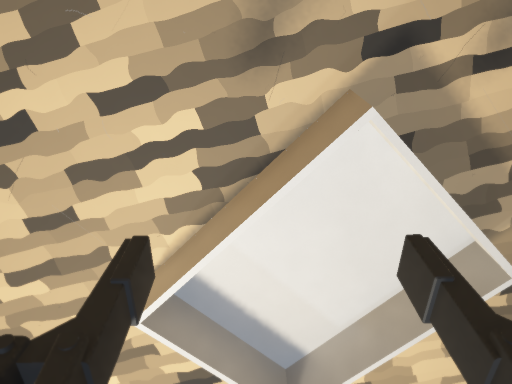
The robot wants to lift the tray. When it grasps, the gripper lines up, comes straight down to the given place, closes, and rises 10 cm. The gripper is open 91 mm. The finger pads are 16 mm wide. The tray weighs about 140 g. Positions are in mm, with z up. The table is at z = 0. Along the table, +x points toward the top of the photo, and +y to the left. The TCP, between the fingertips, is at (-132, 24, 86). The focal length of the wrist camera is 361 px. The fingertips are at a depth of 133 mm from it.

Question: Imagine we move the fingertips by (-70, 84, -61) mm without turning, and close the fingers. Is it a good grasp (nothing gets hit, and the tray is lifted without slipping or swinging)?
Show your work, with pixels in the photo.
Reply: Open fingertips: (50, 291) and (202, 290)
Their height above the table: 24 mm
Way in: clear.
The fingers overlap it by 15 mm from their tips.
Width at the pads: 16 mm
Once gripped, the pads press on it about 20° from head-on.
Weight: about 140 g
Center of mass: (313, 270), 97 mm horizontally from the middle of where it's gripped
The pads can hold that.
Answer: Yes.

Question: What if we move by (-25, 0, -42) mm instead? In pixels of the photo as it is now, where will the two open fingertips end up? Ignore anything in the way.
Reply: (179, 246) and (360, 245)

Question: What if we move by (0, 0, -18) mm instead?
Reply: (164, 229) and (384, 228)

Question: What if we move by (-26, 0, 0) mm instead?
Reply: (161, 309) and (388, 308)
